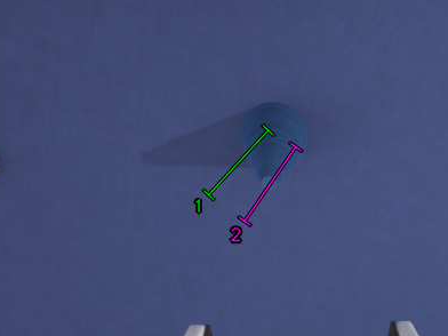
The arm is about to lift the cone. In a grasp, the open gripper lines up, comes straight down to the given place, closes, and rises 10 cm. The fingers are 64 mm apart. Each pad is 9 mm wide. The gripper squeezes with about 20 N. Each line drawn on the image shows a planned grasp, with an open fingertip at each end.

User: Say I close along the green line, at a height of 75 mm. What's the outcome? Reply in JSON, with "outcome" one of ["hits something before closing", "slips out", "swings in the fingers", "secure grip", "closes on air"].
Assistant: {"outcome": "closes on air"}
